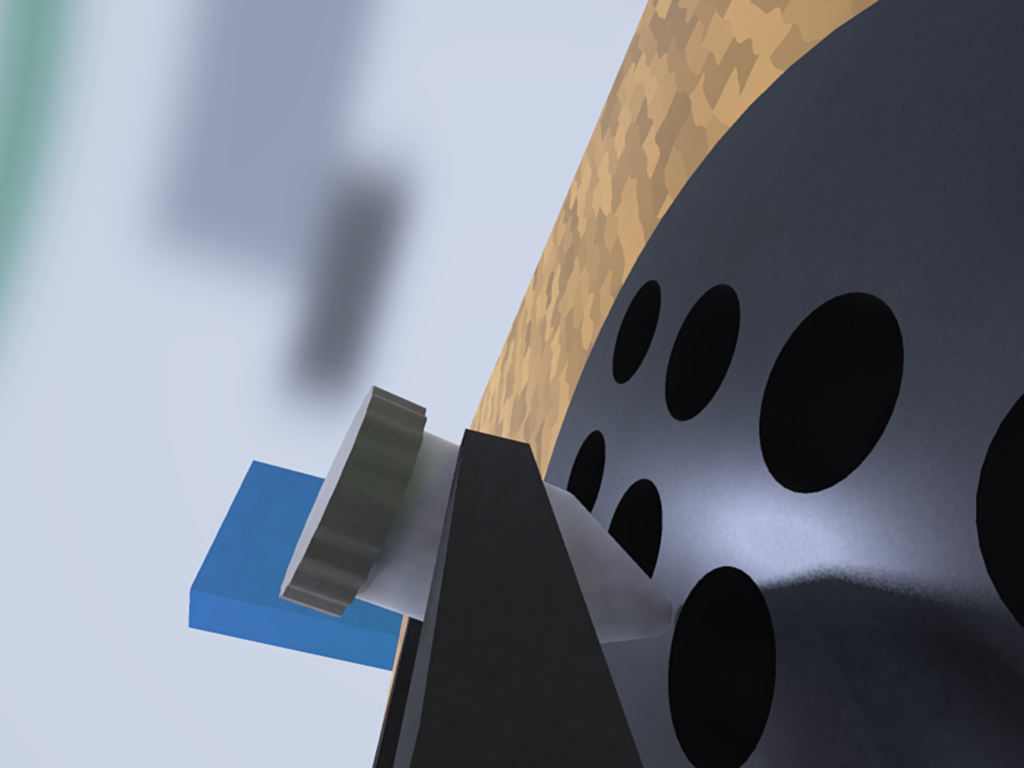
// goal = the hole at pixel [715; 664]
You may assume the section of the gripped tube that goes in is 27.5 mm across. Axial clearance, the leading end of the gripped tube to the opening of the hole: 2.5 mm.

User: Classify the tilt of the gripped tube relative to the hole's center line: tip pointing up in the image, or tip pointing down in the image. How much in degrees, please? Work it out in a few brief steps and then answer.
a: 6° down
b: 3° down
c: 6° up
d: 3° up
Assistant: Tip at [660, 616]
50 mm back along its center line: [398, 514]
If it were straight, that would be at [383, 548]
The difference has a component of 34.5 px up in the image
At about 6.42 px/mm, that's 34.5 / 6.42 = 5.4 mm
Its back end leans asin(5.4 / 50) = 6° that way, so its tip points down in the image
So: a
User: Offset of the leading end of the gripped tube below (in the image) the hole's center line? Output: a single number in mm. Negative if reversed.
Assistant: -5.3
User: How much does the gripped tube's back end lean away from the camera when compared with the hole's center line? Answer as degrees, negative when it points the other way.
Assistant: -7
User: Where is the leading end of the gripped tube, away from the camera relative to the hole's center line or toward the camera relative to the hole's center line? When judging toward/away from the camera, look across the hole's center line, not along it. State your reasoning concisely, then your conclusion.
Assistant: Tip at [660, 616], hole at [715, 664]
Gap along the axis ≈ 2.5 mm
Pushed straight in, it lands at [673, 619]
Its miss has a component of 47.9 px away from the camera
Scale that way ≈ 3.09 px/mm
Offset = 47.9 / 3.09 = 15.5 mm
So: away
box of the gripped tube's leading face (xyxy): [648, 597, 672, 636]
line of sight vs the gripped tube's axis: 58°
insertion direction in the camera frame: [0.94, 0.28, 0.17]
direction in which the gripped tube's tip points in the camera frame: [0.88, 0.41, 0.24]
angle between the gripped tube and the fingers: 90°
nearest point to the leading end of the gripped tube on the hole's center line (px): [700, 661]
